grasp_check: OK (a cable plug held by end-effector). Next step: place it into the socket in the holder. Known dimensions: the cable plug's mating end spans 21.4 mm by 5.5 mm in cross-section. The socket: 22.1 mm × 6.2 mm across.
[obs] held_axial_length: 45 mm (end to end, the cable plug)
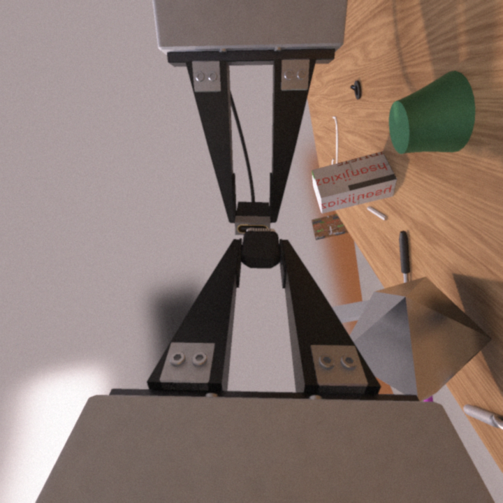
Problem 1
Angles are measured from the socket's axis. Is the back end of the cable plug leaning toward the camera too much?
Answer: Yes
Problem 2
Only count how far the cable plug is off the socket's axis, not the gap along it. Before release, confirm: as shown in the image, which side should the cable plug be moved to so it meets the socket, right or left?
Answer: Left
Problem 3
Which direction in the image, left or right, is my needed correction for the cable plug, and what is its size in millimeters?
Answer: Left, 6.4 mm
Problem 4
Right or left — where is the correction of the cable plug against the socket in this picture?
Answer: Left
